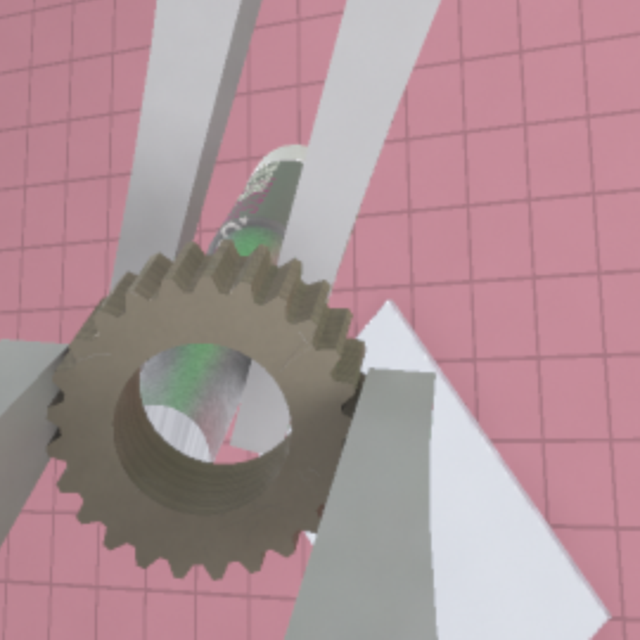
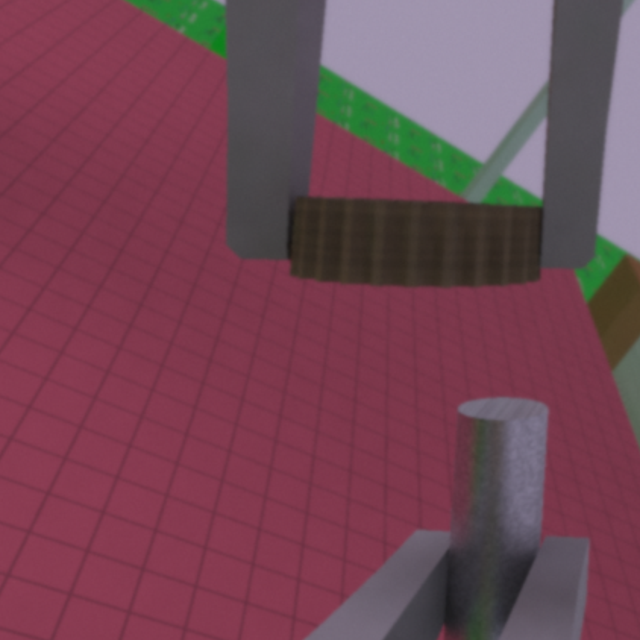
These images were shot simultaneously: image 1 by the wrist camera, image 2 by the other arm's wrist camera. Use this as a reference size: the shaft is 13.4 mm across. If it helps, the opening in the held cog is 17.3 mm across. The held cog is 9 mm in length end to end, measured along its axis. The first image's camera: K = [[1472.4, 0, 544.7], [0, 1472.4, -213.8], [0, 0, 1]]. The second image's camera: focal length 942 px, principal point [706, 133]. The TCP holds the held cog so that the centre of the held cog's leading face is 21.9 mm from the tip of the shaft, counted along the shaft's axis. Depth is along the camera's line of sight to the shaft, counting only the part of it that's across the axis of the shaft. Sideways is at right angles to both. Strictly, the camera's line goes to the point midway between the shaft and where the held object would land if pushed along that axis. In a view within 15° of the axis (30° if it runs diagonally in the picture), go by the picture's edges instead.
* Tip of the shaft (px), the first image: [153, 459]
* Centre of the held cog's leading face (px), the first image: [223, 383]
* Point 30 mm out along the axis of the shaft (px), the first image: [74, 611]
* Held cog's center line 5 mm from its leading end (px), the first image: [212, 406]
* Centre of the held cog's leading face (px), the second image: [419, 275]
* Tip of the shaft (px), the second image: [503, 408]
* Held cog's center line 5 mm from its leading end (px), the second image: [422, 236]
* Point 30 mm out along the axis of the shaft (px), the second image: [515, 209]
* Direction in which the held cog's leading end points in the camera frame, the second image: [-0.05, 1.00, -0.07]
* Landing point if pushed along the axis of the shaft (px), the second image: [408, 448]
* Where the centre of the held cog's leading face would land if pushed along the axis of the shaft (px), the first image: [262, 300]
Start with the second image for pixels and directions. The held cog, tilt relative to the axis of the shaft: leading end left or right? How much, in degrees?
0°
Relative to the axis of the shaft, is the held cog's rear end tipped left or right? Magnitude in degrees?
0°
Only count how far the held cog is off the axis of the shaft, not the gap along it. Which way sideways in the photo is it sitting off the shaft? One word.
left
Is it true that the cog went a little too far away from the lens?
No
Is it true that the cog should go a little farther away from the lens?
Yes
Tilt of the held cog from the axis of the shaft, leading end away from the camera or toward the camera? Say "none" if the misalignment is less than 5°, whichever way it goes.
none
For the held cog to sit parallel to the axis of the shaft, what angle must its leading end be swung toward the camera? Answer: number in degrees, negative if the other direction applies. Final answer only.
-2
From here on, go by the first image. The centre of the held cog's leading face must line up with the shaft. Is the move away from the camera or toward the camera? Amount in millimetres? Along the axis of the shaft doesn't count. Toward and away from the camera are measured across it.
Away, 23 mm
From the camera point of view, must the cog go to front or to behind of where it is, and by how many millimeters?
To behind, 23 mm
